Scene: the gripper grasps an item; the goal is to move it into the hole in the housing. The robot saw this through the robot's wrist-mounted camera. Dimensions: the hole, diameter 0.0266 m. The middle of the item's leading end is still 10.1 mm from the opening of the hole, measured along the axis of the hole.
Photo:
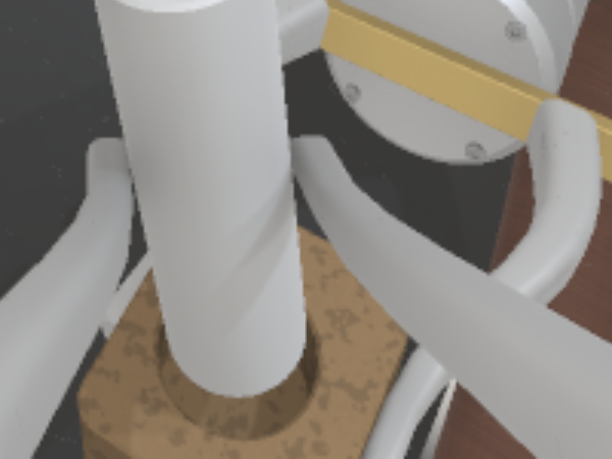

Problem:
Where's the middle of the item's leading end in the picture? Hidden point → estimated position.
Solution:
[235, 325]

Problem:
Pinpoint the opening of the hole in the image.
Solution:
[237, 348]

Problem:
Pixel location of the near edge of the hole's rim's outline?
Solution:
[230, 435]

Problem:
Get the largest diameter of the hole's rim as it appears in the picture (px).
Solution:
170

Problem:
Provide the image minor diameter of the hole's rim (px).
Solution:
155

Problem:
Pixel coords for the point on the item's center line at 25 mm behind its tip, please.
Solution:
[221, 231]

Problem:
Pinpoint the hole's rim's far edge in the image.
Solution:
[243, 270]

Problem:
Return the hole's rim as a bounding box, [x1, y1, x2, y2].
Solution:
[158, 270, 317, 435]

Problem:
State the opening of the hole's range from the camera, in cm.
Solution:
21.3 cm

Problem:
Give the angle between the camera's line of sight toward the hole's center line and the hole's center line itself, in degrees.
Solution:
23

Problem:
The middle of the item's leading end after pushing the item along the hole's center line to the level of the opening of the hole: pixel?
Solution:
[233, 353]

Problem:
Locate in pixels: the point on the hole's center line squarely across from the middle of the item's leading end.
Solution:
[239, 320]

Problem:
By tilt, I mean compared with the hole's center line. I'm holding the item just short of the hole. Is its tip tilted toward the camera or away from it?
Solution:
Toward the camera.

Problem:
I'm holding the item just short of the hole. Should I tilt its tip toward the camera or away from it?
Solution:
Away from the camera.

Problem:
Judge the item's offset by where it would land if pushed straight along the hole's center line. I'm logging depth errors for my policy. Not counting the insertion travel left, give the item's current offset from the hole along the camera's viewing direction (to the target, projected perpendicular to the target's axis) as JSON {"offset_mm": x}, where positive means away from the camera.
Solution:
{"offset_mm": -0.8}

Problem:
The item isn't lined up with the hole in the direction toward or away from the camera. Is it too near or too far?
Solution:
Too near
